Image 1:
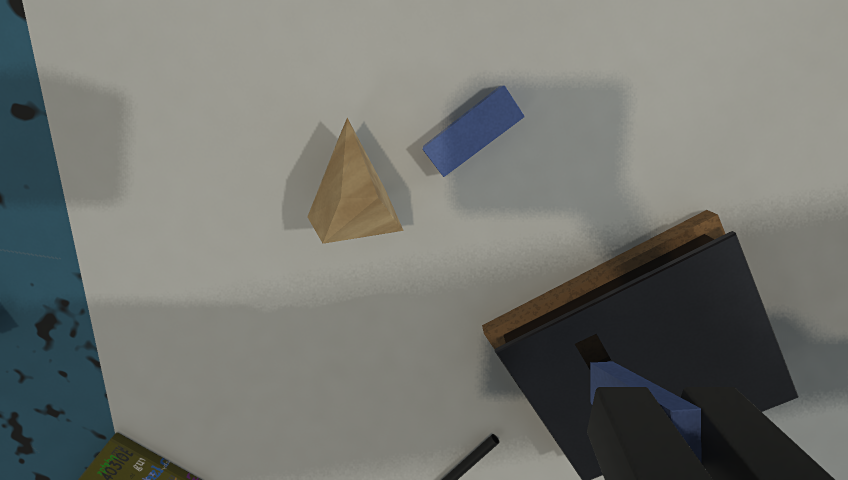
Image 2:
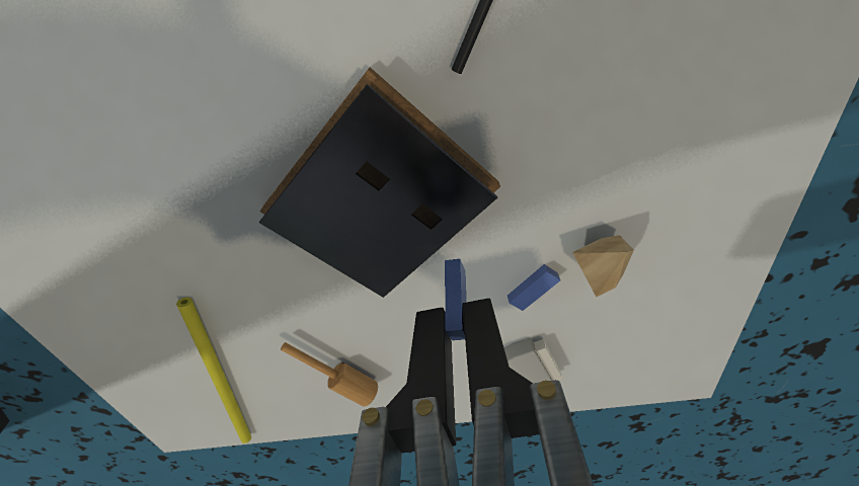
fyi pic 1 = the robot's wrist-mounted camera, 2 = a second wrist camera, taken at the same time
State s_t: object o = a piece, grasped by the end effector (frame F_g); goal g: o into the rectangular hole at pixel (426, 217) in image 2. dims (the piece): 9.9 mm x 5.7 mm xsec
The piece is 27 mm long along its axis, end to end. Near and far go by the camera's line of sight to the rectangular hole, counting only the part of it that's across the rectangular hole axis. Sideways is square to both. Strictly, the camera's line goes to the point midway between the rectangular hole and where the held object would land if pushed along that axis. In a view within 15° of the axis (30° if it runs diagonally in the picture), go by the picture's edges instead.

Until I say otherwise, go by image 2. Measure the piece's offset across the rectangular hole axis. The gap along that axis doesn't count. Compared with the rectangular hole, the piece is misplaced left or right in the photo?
Right
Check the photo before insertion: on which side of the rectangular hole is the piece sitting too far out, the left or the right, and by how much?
The right, 10 mm
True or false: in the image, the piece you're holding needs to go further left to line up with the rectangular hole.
True
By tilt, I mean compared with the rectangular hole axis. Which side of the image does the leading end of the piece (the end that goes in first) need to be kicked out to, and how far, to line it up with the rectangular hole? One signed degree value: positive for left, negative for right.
3°
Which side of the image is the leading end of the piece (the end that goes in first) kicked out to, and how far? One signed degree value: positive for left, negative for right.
-3°
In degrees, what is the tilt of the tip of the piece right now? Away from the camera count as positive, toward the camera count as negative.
-21°
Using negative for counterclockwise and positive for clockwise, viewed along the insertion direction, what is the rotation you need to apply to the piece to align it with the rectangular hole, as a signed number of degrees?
-32°
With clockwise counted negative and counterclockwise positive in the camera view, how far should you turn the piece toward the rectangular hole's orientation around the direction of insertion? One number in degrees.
+32°
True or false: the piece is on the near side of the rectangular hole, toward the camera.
False
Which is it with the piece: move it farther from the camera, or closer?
Move it closer to the camera, 7 mm.
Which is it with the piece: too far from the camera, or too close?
Too far from the camera, 7 mm.
